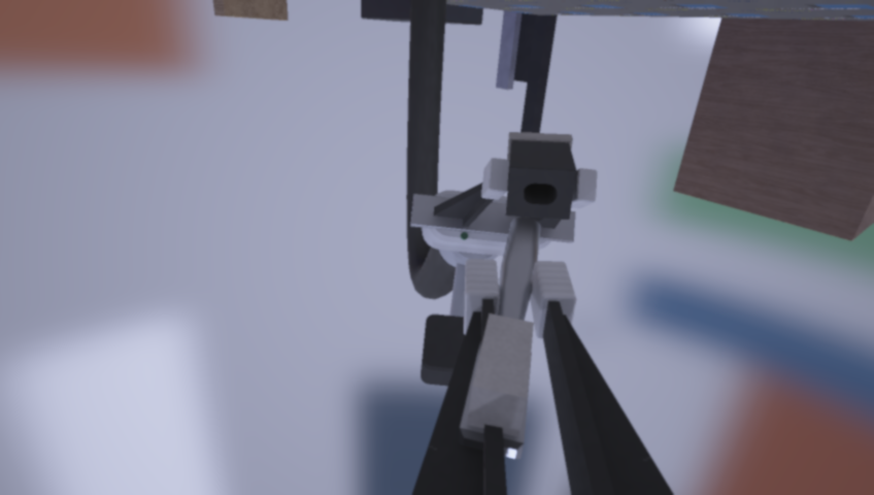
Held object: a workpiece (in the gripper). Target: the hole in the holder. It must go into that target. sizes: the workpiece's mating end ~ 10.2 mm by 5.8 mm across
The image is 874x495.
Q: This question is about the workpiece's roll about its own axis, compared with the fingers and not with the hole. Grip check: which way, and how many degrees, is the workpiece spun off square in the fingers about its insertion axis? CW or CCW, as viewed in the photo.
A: CW 4°
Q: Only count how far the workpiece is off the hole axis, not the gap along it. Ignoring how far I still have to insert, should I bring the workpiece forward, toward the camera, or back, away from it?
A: I should bring it forward.
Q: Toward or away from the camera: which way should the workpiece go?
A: Toward the camera
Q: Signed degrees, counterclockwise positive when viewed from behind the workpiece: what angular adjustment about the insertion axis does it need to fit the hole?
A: +4
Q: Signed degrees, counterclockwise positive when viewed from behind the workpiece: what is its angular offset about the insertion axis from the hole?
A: -4
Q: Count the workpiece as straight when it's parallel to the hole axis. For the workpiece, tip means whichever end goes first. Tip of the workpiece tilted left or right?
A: Right
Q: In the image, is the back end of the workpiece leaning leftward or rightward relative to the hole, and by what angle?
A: Leftward, 4°
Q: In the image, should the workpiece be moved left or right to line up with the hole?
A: Right
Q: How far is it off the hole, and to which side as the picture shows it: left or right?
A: 5.3 mm to the left
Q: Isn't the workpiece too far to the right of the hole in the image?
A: No
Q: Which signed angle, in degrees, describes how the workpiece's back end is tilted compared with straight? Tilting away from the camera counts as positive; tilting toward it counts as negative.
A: -2°
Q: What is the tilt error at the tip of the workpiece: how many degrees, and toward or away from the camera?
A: 2° away from the camera
